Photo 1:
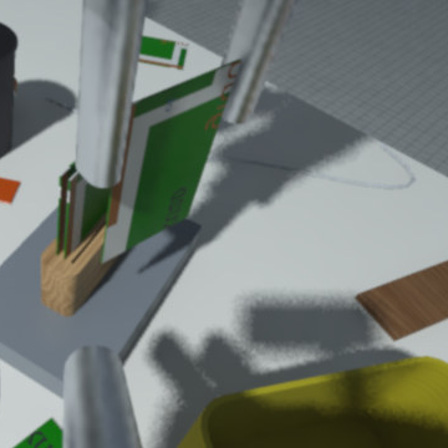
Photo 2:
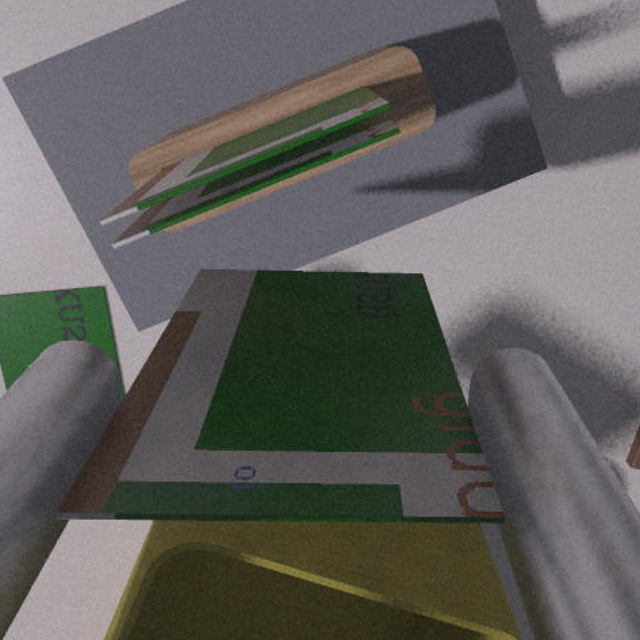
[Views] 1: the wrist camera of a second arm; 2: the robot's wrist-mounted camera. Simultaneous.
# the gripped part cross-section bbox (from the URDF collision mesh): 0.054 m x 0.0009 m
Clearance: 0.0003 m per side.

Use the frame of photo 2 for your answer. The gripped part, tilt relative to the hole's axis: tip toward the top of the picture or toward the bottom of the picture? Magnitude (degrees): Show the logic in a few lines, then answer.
Tip at (312, 272)
50 mm back along its center line: (300, 373)
If it were straight, that would be at (313, 366)
The difference has a component of 6.4 px toward the bottom of the picture
At about 5.28 px/mm, that's 6.4 / 5.28 = 1.2 mm
Its back end leans asin(1.2 / 50) = 1° that way, so its tip points toward the top of the picture
=> up, 1 degree
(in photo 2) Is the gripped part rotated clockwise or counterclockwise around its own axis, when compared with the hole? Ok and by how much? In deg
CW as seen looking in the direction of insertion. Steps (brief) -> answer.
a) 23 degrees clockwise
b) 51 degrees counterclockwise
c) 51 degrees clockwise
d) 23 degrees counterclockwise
Across its tip, its midline runs from (206, 270) to (416, 274)
Matched to the hole, that would run from (216, 309) to (410, 235)
So it's rolled about 23° clockwise
=> a
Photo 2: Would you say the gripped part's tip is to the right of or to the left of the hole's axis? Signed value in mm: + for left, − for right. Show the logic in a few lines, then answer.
Tip at (312, 272), hole at (278, 163)
Gap along the axis ≈ 11.5 mm
Pushed straight in, it lands at (312, 258)
Its miss has a component of 31.1 px right
Scale that way ≈ 3.93 px/mm
Offset = 31.1 / 3.93 = 7.9 mm
=> -7.9
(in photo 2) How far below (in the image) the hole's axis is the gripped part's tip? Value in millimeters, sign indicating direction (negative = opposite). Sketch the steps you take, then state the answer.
Tip at (312, 272), hole at (278, 163)
Gap along the axis ≈ 11.5 mm
Pushed straight in, it lands at (312, 258)
Its miss has a component of 94.9 px toward the bottom of the picture
Scale that way ≈ 3.81 px/mm
Offset = 94.9 / 3.81 = 24.9 mm
=> 24.9
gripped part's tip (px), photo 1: (145, 239)
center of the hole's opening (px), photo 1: (99, 229)
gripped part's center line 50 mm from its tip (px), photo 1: (165, 161)
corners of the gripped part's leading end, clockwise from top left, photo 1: (103, 261), (184, 217), (185, 218), (104, 262)
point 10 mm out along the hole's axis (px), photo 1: (101, 216)
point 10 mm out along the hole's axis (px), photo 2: (276, 171)
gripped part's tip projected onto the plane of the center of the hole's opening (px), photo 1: (142, 254)
